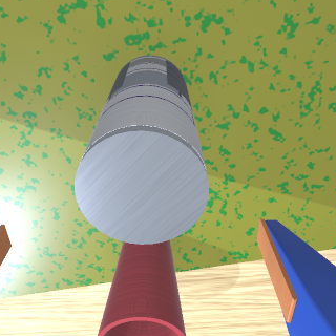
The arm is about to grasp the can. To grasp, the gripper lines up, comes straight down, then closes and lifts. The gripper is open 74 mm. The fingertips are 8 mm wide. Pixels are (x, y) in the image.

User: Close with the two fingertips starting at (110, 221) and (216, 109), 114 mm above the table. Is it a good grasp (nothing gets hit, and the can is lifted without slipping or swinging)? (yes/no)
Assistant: yes
